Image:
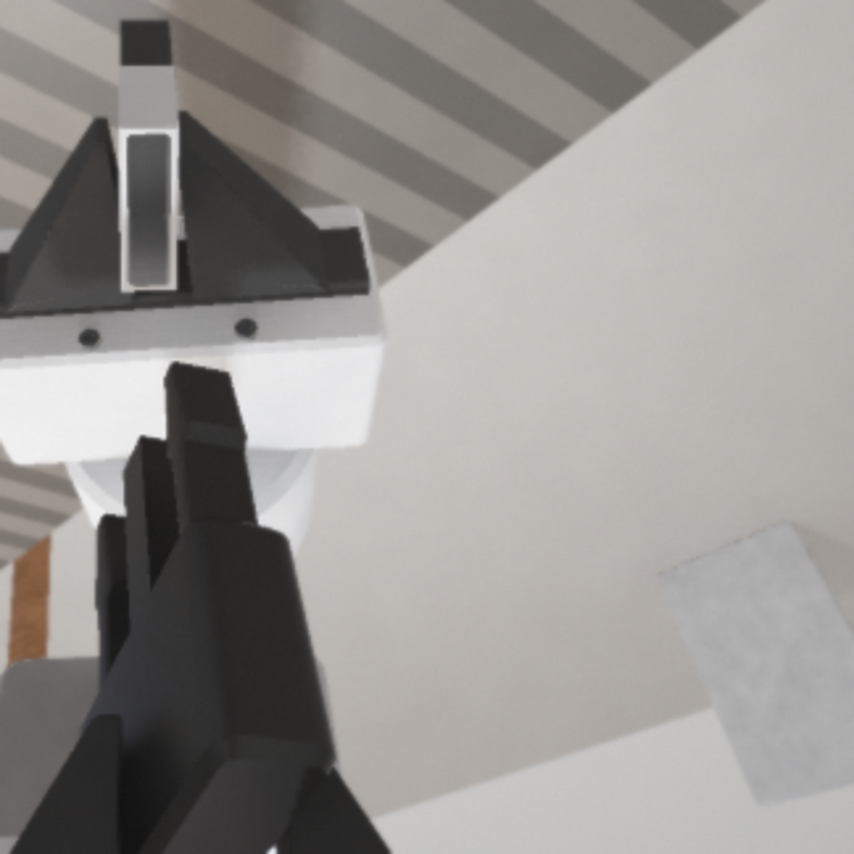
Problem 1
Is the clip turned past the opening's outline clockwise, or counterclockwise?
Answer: clockwise
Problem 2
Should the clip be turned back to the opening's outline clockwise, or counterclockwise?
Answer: counterclockwise
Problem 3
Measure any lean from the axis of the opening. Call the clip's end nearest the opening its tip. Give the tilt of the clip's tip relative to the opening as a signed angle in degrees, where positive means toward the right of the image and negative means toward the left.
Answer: -2°
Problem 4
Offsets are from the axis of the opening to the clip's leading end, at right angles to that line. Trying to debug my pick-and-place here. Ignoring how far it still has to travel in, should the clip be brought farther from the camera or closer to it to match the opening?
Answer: Farther
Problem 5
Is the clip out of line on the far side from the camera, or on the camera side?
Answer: On the camera side, 7 mm.
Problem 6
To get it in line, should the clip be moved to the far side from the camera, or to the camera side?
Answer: To the far side from the camera, 7 mm.
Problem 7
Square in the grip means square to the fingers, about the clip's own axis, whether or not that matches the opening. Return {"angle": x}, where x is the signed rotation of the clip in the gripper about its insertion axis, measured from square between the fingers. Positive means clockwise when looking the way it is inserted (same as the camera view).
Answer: {"angle": 18}
